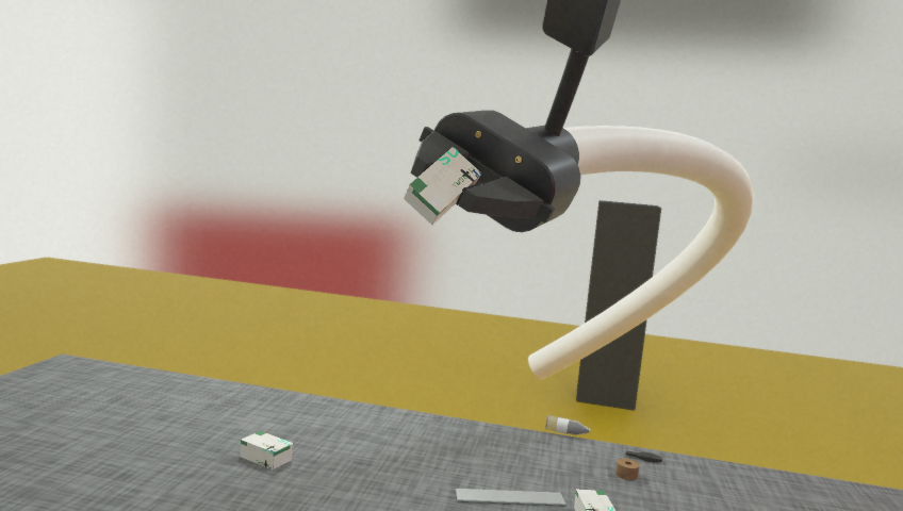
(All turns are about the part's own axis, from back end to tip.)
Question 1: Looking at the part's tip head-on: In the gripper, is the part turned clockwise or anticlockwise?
clockwise
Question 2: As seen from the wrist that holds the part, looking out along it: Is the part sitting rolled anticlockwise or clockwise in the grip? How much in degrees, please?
15 degrees anticlockwise
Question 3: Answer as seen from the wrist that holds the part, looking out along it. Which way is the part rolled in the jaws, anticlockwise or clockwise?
anticlockwise
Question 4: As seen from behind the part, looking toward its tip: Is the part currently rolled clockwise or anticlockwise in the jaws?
anticlockwise
